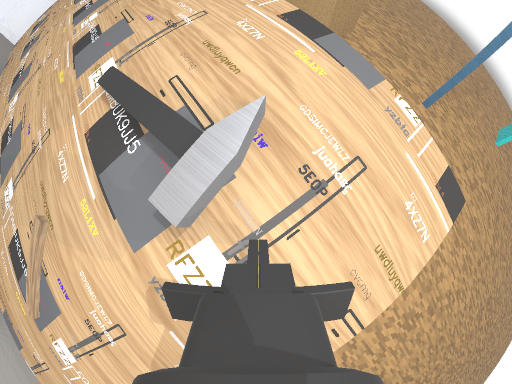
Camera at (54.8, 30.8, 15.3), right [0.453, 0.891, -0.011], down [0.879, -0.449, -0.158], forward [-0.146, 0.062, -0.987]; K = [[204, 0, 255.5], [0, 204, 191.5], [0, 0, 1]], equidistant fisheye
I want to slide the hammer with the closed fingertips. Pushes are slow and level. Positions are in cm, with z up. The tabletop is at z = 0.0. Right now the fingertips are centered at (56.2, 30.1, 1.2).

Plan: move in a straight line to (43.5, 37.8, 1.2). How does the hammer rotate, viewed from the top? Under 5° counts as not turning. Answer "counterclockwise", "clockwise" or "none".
none
